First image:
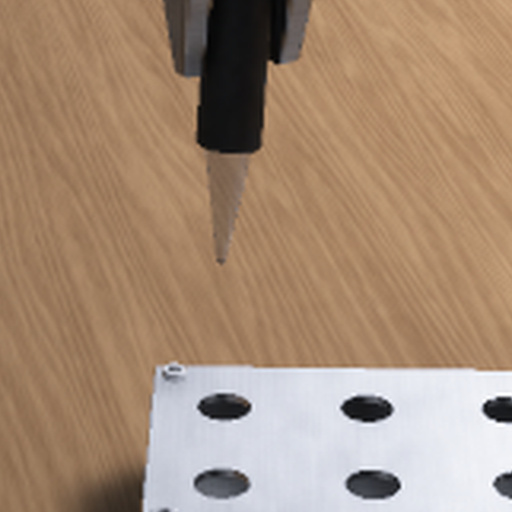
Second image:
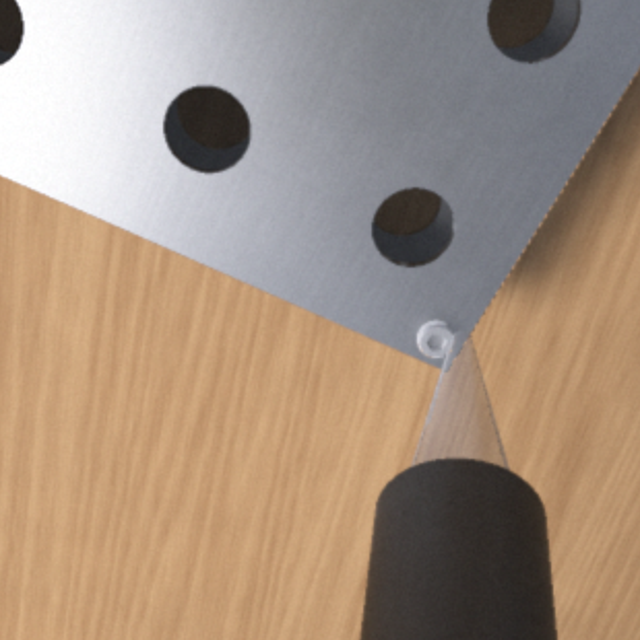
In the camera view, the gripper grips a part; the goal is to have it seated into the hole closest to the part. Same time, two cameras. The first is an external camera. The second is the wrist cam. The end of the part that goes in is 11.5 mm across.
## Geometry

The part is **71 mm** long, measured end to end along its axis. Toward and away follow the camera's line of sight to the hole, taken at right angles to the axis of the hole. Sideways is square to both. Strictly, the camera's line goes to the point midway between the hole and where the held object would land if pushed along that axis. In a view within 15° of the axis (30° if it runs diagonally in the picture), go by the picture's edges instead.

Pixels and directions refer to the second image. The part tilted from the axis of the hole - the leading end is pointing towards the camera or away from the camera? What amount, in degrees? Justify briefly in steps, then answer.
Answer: Leading end at [461, 337]
30 mm back along its center line: [459, 522]
If it were straight, that would be at [512, 482]
The difference has a component of 28.6 px away from the camera
At about 8.67 px/mm, that's 28.6 / 8.67 = 3.3 mm
Its rear end leans asin(3.3 / 30) = 6° that way, so its leading end points towards the camera
Final answer: 6 deg towards
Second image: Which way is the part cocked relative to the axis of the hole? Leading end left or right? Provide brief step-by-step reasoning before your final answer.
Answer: Leading end at [461, 337]
30 mm back along its center line: [459, 522]
If it were straight, that would be at [512, 482]
The difference has a component of 63.2 px left
At about 10.91 px/mm, that's 63.2 / 10.91 = 5.8 mm
Its rear end leans asin(5.8 / 30) = 11° that way, so its leading end points right
Final answer: right
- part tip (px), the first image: [220, 262]
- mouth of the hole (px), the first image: [224, 406]
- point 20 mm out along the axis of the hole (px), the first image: [225, 338]
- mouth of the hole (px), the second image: [413, 228]
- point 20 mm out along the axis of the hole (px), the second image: [427, 273]
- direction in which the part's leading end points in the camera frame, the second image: [0.14, -0.60, 0.79]
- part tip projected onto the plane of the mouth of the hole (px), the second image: [423, 225]
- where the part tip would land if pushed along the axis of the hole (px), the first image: [219, 408]
